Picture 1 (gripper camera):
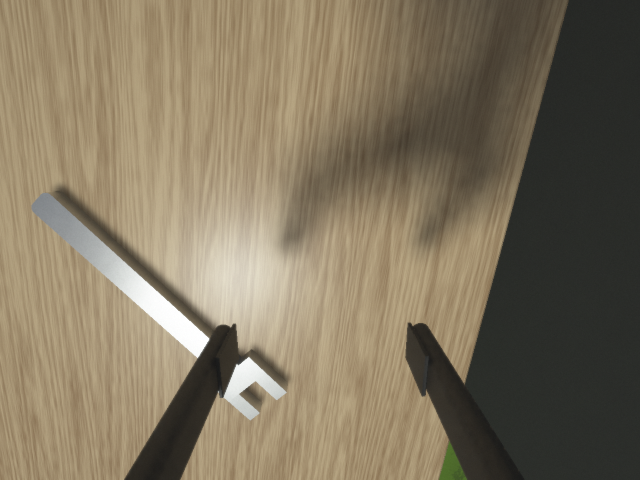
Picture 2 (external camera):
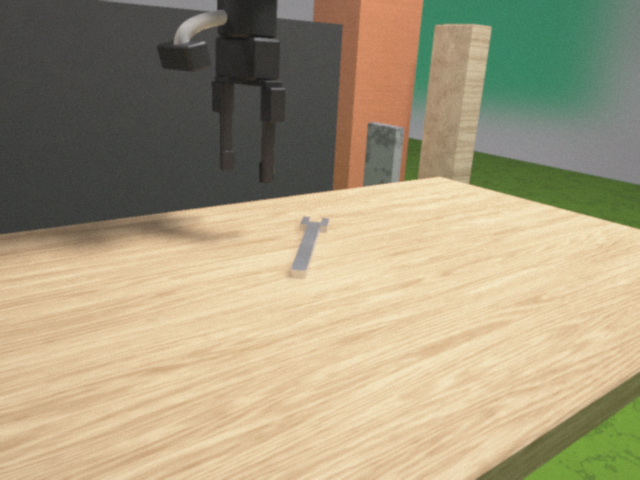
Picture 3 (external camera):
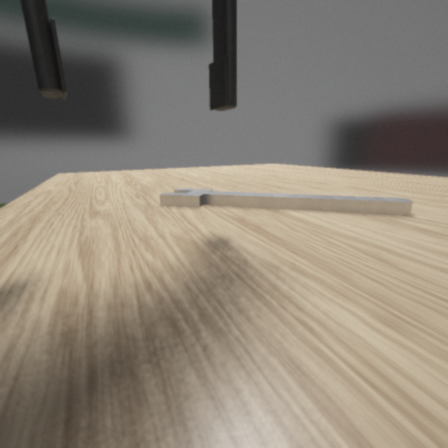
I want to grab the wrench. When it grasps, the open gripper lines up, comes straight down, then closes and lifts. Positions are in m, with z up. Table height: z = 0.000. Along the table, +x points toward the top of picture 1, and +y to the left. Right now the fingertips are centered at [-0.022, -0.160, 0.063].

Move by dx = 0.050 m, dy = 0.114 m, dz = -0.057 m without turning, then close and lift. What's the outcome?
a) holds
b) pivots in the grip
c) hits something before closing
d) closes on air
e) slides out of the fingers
c

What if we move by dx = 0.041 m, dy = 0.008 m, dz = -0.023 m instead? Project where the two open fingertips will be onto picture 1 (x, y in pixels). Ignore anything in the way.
[227, 230] and [381, 229]

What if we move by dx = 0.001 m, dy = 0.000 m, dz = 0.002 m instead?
[236, 340] and [407, 339]
